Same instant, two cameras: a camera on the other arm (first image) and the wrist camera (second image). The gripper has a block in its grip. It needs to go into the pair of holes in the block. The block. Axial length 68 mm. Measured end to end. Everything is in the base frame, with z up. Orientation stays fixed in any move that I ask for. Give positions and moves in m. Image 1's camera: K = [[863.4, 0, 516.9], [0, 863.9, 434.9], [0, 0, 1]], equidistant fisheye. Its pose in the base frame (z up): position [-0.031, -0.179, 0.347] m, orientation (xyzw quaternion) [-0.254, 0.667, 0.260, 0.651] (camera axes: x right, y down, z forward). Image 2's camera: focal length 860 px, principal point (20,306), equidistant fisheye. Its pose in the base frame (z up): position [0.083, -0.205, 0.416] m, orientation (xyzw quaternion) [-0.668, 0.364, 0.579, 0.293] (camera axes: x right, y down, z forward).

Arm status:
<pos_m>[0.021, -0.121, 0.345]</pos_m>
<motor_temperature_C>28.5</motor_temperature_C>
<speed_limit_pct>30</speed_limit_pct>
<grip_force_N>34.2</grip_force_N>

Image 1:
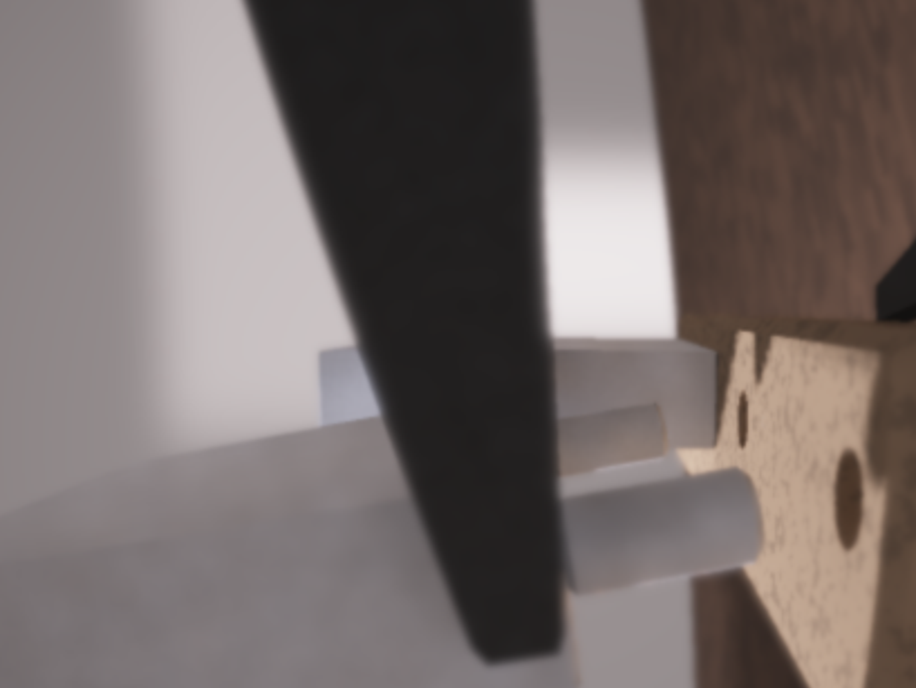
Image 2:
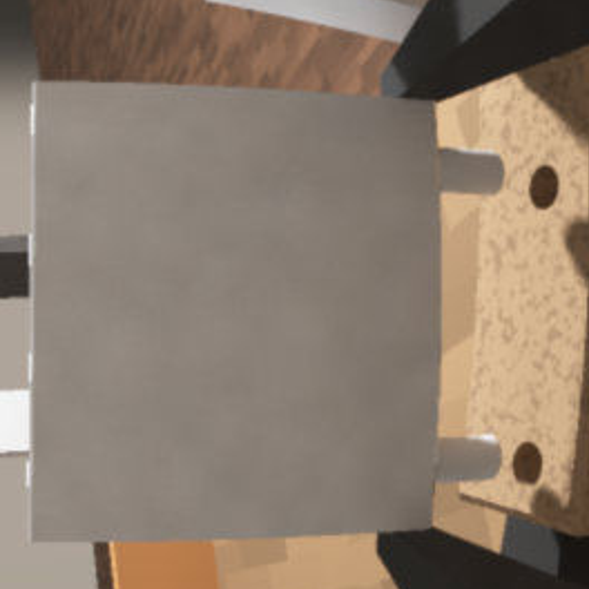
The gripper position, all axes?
[0.021, -0.121, 0.345]

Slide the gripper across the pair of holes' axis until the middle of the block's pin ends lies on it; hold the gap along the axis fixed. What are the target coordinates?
[0.021, -0.123, 0.345]

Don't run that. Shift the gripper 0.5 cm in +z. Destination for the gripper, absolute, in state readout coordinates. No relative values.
[0.021, -0.121, 0.350]
